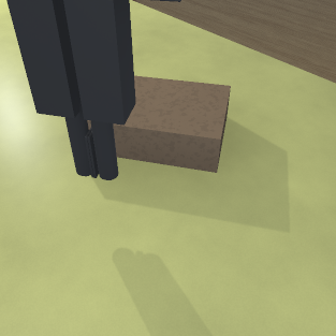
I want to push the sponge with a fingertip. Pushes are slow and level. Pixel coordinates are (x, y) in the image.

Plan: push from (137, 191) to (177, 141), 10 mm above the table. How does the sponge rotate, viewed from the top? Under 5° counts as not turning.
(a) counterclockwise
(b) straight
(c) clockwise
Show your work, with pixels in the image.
In the image, it goes mostly up.
The center of mass is at (154, 117). Projected to the push's height, it's at (154, 123).
The push's line passes right of the center of mass.
Pushing up, right of the center of mass, turns it counterclockwise.
Answer: a
